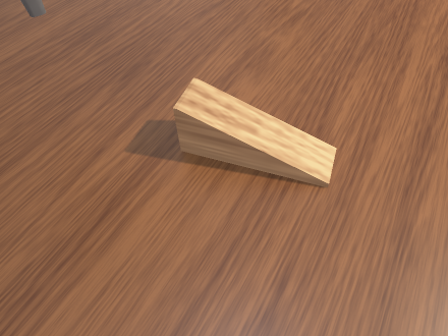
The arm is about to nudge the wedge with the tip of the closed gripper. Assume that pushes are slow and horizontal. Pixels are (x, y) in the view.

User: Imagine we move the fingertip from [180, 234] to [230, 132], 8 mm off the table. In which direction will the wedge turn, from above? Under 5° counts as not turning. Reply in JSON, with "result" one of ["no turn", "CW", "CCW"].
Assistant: {"result": "CW"}
